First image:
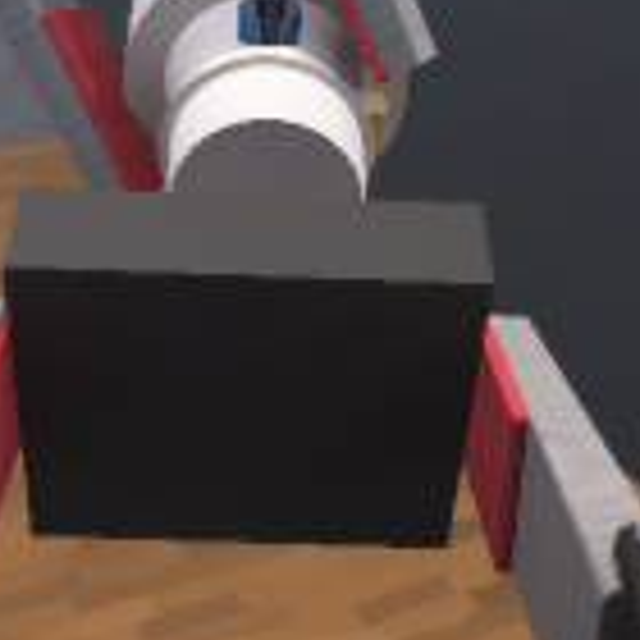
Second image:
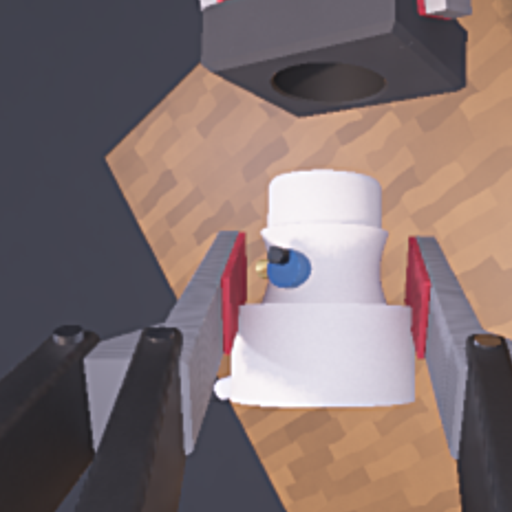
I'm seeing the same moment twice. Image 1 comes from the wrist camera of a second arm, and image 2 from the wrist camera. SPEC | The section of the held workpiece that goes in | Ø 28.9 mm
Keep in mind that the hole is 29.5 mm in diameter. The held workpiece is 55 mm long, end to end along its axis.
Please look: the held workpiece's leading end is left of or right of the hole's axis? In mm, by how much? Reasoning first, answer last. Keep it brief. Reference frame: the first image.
Tip at [266, 202], hole at [271, 336]
Gap along the axis ≈ 27.2 mm
Pushed straight in, it lands at [263, 322]
Its miss has a component of 8.1 px left
Scale that way ≈ 7.7 px/mm
Offset = 8.1 / 7.7 = 1.1 mm
Final answer: Left, 1.1 mm
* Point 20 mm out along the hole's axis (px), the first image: [272, 245]
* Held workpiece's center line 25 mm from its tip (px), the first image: [265, 111]
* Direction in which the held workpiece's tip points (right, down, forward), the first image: [0.01, 0.67, -0.74]
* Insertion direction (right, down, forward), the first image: [-0.01, 0.68, -0.74]
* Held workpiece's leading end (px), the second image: [325, 183]
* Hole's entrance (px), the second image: [329, 85]
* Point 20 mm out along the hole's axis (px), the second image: [327, 159]
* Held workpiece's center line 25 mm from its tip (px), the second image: [324, 280]
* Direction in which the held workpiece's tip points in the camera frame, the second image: [0.01, -0.99, 0.11]
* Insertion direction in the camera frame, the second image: [0.02, -0.99, 0.11]
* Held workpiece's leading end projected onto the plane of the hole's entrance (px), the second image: [328, 82]
